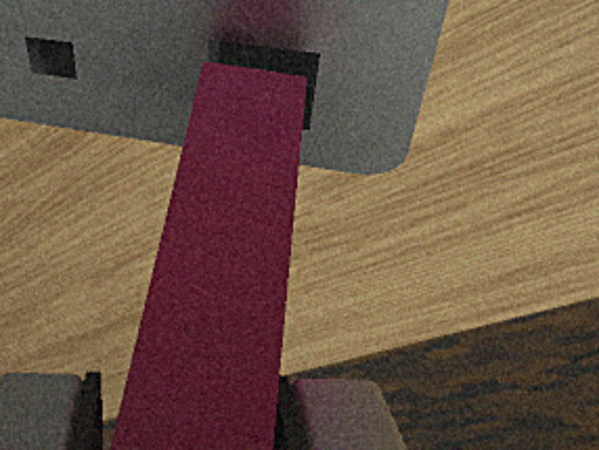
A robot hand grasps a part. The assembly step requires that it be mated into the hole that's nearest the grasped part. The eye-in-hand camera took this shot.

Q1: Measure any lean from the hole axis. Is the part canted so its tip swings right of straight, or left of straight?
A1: Right

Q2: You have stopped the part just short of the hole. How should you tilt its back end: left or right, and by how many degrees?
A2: Right, 2°

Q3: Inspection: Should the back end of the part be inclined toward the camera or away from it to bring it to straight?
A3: The back end should be inclined 8° toward the camera.

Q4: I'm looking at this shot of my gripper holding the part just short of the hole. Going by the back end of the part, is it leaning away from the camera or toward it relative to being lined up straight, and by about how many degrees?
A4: Away from the camera, 8°

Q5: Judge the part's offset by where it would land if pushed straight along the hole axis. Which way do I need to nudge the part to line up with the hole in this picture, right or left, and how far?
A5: Right, 1.3 mm

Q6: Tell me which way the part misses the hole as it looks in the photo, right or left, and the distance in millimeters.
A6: Left, 1.3 millimeters
